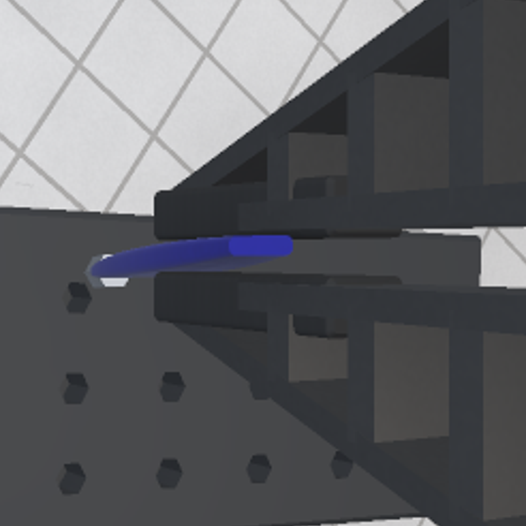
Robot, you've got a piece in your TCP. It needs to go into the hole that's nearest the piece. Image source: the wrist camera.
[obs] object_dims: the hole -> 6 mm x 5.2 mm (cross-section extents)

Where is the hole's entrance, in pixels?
[77, 298]
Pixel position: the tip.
[101, 272]
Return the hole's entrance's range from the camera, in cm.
17.1 cm
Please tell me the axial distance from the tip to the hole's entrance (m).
0.0072 m
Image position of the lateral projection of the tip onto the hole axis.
[102, 300]
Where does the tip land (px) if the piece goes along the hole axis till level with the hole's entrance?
[76, 271]
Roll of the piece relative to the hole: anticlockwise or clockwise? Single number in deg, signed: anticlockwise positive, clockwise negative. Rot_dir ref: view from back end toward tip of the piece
2.2
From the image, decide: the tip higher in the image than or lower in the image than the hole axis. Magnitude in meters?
higher, 0.0045 m
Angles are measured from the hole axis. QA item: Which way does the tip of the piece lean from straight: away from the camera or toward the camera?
The tip leans 23.1° away from the camera.
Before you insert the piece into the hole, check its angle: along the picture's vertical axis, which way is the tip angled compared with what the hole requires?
Down
